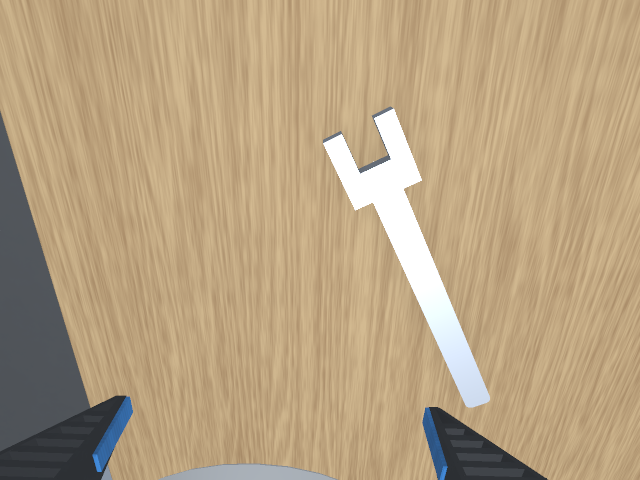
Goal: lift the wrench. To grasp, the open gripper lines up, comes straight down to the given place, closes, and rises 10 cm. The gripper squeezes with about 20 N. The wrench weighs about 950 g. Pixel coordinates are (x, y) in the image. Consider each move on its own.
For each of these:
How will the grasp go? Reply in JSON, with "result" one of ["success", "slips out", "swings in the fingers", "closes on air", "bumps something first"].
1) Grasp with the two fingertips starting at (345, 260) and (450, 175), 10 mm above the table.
{"result": "swings in the fingers"}
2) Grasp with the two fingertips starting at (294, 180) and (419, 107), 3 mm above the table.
{"result": "swings in the fingers"}
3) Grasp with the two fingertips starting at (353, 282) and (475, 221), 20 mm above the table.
{"result": "closes on air"}
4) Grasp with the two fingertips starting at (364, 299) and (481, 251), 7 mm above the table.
{"result": "success"}
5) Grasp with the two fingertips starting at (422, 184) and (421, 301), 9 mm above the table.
{"result": "bumps something first"}
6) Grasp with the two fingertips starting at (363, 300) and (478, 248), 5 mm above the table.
{"result": "success"}
